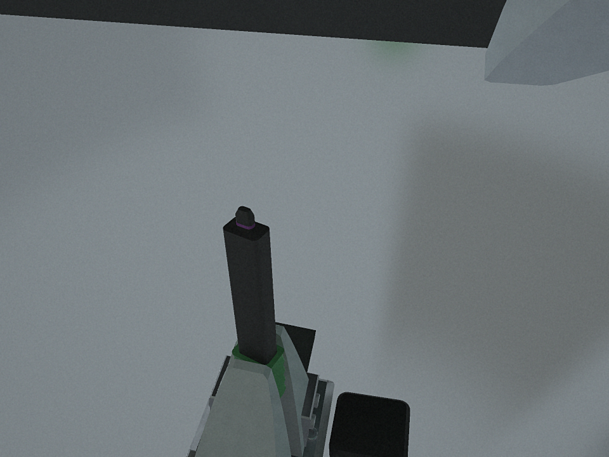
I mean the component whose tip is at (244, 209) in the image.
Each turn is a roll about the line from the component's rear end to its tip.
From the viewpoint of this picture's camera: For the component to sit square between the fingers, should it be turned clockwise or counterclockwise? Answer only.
Counterclockwise
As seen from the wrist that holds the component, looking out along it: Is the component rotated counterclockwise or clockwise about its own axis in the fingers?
Counterclockwise
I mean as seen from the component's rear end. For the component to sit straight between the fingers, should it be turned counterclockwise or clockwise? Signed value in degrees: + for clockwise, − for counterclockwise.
20
